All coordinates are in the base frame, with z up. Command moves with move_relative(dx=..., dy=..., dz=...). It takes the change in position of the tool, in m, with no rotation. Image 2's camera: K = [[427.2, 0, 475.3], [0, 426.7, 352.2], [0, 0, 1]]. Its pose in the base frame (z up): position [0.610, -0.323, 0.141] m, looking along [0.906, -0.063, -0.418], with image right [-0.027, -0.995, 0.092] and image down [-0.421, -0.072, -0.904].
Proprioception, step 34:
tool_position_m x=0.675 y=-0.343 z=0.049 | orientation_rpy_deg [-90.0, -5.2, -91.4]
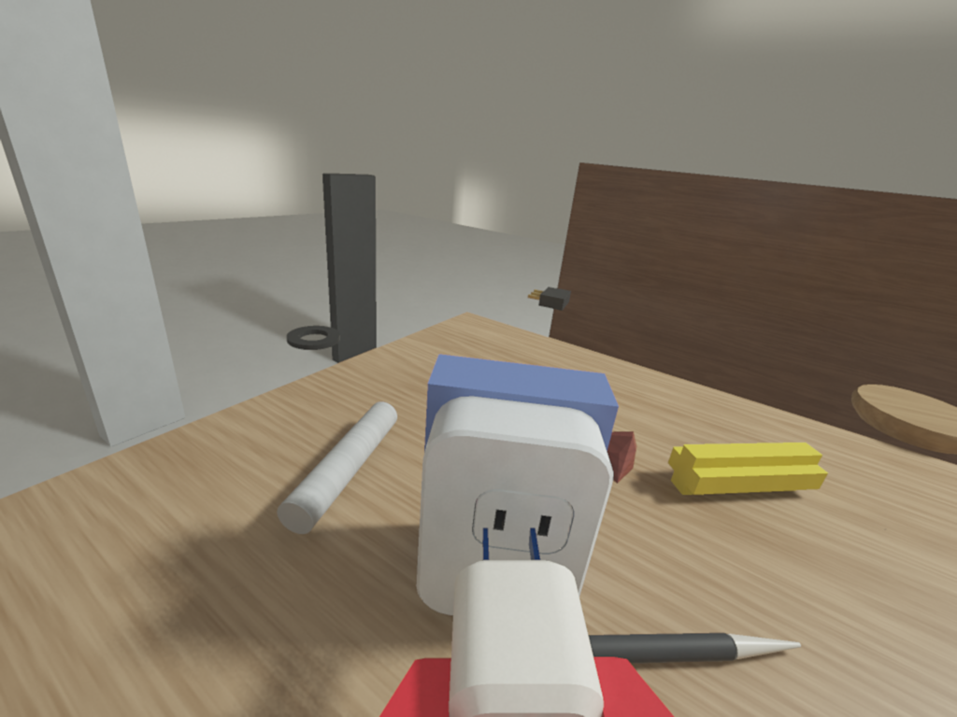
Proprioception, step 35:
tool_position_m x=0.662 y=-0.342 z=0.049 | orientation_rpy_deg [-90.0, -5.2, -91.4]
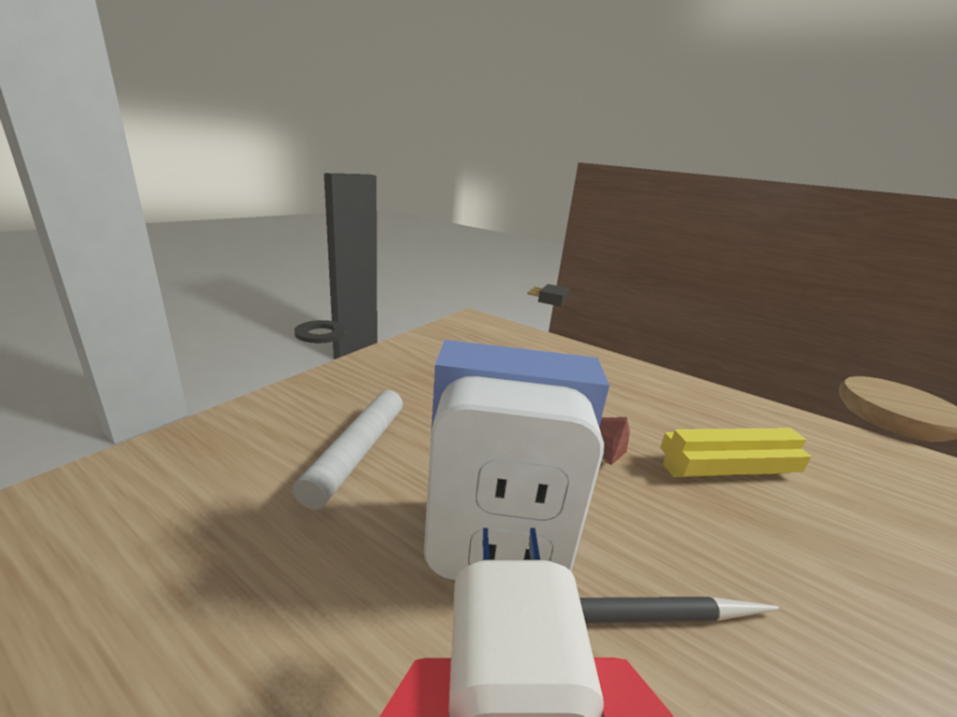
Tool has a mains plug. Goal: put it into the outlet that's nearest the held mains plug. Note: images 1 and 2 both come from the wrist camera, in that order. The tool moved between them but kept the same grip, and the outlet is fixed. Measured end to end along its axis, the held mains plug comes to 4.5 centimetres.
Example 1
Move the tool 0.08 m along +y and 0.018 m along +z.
move_relative(dx=0.000, dy=0.080, dz=0.018)
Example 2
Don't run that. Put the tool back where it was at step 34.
move_relative(dx=0.013, dy=-0.001, dz=0.000)
